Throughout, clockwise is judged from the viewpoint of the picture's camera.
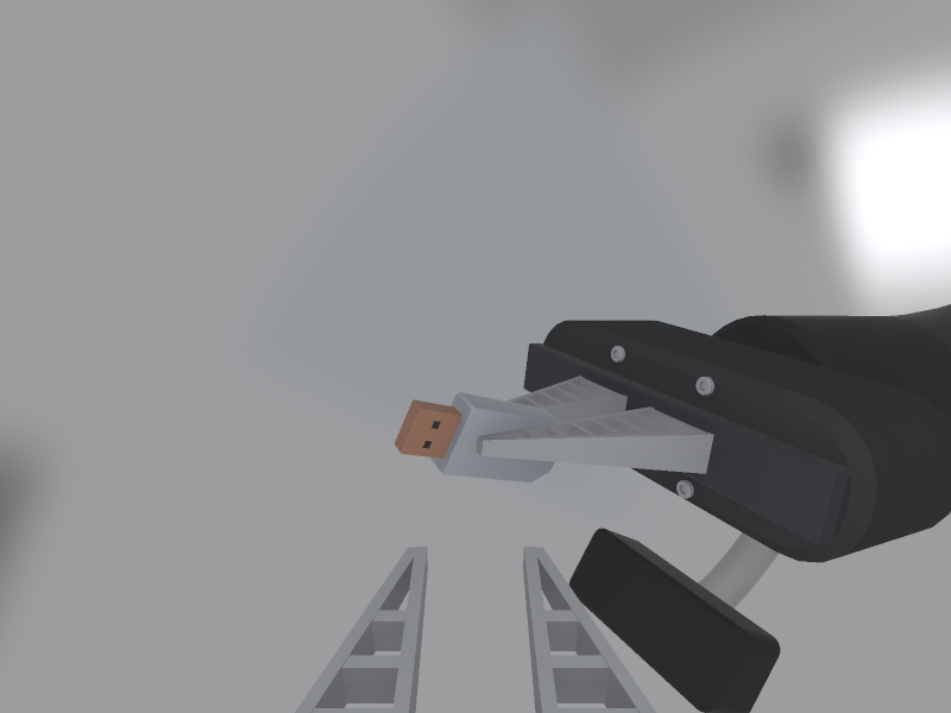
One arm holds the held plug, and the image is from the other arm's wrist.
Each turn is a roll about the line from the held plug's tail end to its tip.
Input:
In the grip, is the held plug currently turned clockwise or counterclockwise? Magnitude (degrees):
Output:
10° clockwise

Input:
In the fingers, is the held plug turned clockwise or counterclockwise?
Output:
Clockwise
